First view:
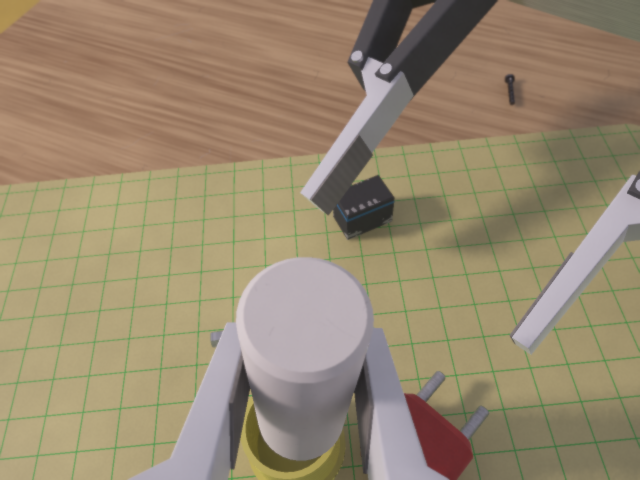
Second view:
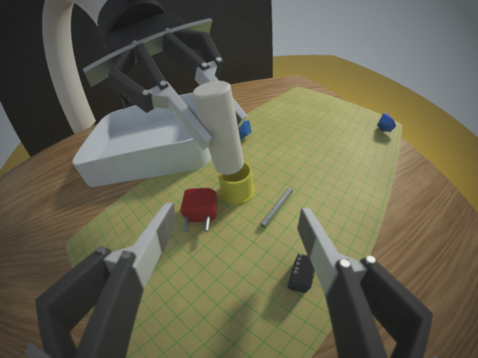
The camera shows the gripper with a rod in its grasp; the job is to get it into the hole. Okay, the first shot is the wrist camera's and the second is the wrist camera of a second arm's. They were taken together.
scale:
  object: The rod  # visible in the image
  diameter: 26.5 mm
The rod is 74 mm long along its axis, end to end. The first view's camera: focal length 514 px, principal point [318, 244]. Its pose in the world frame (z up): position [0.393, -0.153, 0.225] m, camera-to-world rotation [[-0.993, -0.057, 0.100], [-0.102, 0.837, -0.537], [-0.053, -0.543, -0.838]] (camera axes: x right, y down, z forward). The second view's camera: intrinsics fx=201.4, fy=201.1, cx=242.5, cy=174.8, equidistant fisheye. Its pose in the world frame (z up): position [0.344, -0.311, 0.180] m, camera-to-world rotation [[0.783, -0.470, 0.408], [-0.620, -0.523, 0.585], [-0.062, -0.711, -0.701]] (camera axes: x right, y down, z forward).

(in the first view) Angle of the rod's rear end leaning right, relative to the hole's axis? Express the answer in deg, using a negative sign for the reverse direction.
+5
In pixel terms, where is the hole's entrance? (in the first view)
[288, 425]
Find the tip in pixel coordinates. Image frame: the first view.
[301, 416]
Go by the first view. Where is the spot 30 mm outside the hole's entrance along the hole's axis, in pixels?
[278, 398]
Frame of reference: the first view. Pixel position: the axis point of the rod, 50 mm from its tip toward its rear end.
[303, 357]
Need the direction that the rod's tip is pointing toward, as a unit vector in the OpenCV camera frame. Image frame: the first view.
[-0.04, 0.55, 0.84]
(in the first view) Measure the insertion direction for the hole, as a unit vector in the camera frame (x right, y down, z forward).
[0.05, 0.54, 0.84]
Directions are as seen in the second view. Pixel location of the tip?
[229, 164]
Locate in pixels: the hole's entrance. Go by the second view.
[234, 170]
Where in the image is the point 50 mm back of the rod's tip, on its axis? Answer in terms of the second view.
[217, 117]
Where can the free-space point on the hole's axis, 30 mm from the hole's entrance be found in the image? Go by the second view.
[231, 145]
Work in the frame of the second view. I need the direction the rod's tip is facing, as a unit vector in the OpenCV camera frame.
[0.13, 0.66, 0.74]
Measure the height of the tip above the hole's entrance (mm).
11.2 mm
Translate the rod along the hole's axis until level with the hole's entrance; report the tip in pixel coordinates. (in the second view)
[230, 173]
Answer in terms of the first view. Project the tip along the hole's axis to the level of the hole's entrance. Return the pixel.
[304, 425]
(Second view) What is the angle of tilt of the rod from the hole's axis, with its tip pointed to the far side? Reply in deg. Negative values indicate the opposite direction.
+3
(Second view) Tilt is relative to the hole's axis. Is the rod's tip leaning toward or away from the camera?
It's leaning away from the camera.
